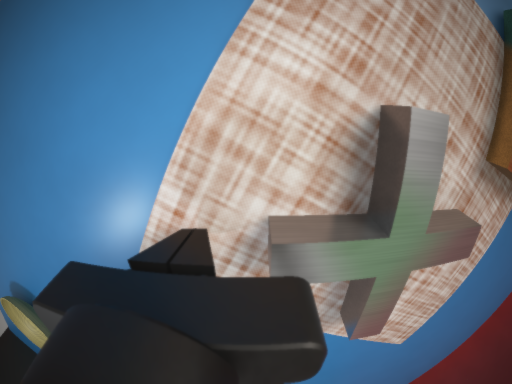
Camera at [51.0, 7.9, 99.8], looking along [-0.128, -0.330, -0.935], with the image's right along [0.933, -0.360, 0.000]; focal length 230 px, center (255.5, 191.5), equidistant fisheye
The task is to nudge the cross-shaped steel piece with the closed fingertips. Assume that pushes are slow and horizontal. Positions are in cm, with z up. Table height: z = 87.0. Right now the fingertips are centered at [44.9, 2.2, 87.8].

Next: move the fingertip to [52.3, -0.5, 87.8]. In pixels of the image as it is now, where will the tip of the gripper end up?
[322, 234]

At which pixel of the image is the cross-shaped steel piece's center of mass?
[390, 242]

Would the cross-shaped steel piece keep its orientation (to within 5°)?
Yes

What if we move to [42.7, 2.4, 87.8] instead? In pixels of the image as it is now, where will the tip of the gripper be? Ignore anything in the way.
[167, 243]
